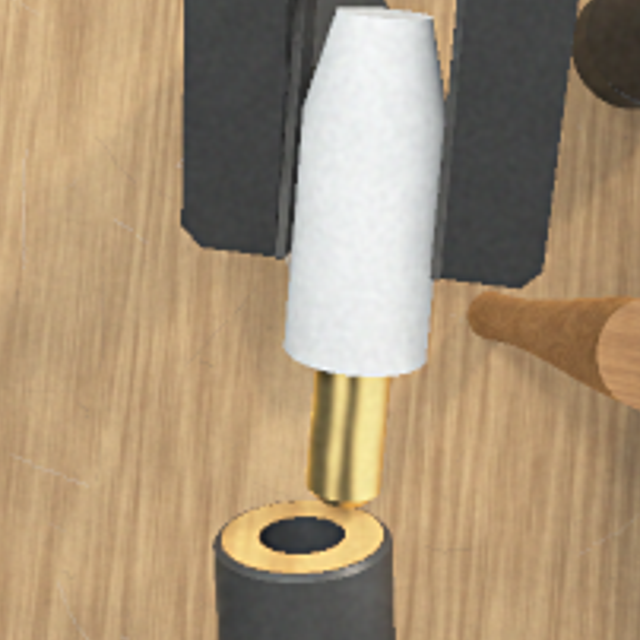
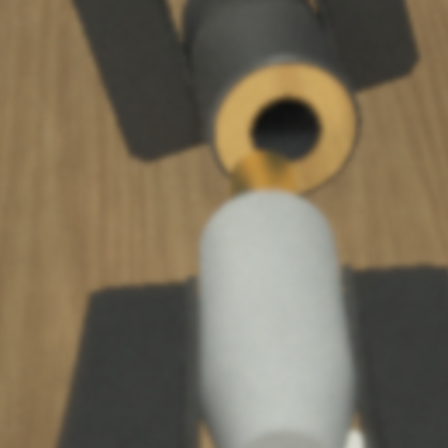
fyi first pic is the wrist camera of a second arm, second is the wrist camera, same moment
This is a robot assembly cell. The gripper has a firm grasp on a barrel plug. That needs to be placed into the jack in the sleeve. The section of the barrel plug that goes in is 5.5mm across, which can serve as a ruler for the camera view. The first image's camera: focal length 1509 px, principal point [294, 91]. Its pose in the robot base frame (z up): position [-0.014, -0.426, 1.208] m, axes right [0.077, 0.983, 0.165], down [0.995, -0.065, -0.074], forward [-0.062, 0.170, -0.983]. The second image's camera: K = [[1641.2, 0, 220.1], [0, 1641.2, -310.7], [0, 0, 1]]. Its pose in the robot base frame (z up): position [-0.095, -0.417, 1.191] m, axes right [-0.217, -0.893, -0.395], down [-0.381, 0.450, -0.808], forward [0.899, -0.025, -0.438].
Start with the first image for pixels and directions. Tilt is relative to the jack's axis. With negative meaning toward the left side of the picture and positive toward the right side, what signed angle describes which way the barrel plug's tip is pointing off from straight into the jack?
-7°
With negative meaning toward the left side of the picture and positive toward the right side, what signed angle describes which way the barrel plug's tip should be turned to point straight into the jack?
+7°
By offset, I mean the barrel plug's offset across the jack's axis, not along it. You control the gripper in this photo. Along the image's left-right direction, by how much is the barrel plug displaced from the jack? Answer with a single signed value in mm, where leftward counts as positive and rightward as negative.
-3.0 mm
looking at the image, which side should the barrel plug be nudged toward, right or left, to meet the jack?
left
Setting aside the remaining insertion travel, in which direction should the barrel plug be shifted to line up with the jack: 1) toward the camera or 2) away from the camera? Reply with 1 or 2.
1
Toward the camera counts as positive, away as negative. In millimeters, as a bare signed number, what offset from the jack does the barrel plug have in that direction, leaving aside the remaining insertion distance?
-2.4
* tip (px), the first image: [342, 496]
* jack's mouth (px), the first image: [302, 535]
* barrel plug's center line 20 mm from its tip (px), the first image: [365, 229]
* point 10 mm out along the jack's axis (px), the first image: [296, 400]
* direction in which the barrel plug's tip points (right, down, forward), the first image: [-0.08, 0.98, 0.16]
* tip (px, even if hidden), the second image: [262, 177]
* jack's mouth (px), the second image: [285, 130]
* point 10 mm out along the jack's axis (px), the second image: [307, 190]
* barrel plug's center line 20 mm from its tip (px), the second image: [272, 324]
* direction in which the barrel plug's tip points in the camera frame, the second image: [-0.01, -0.22, 0.97]
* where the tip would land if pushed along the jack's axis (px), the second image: [259, 166]
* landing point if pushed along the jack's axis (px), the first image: [342, 519]
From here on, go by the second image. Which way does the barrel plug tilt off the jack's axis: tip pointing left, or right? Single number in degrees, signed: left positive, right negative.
-7
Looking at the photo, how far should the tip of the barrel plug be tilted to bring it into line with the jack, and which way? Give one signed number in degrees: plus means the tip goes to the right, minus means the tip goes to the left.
-7°
